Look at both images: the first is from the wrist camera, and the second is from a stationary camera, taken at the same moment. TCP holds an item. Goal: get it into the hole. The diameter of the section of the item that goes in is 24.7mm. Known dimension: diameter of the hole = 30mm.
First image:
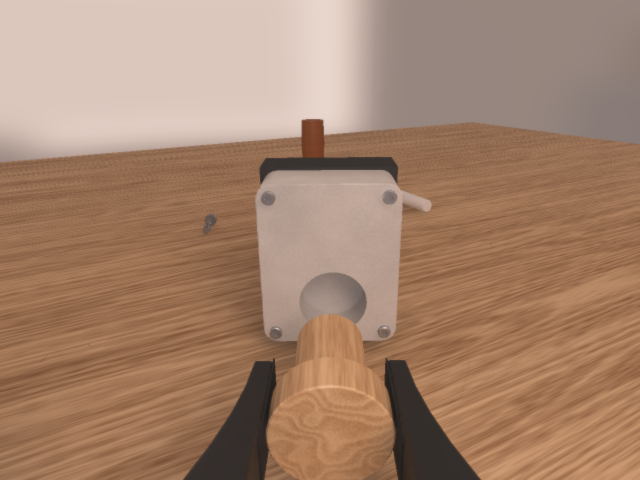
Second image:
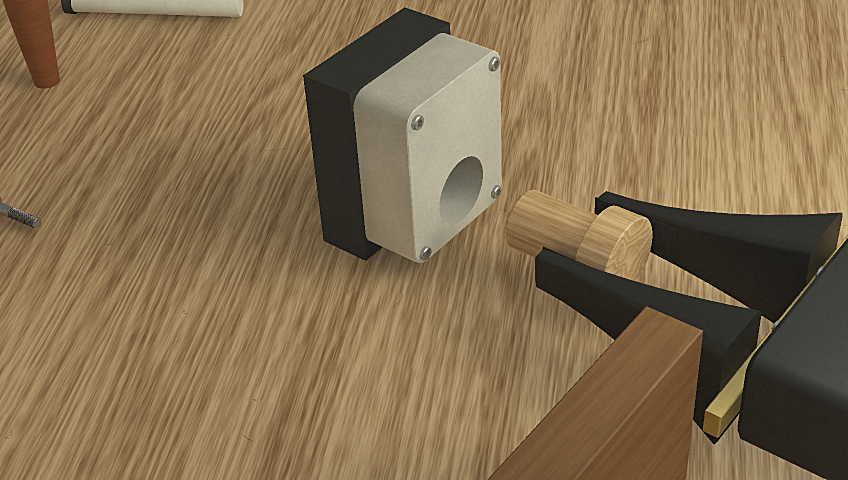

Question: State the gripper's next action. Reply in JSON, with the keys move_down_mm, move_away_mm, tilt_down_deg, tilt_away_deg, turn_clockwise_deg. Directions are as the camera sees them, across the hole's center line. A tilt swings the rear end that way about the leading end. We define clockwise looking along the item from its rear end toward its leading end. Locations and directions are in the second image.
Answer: {"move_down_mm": -0.7, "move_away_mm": 1.5, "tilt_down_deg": 0, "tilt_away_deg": 0, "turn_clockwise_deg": 0}
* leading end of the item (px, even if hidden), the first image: (329, 339)
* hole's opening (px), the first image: (333, 302)
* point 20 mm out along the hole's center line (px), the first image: (333, 327)
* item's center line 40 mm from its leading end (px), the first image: (330, 415)
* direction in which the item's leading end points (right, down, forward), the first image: [0.00, -0.36, 0.93]
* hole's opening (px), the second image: (461, 191)
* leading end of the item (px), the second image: (519, 217)
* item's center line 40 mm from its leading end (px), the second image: (606, 253)
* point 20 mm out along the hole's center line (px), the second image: (501, 207)
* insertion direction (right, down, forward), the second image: [-0.79, -0.36, 0.50]
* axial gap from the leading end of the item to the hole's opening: 29.9 mm
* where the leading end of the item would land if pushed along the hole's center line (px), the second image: (459, 191)
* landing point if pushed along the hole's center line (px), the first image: (329, 301)
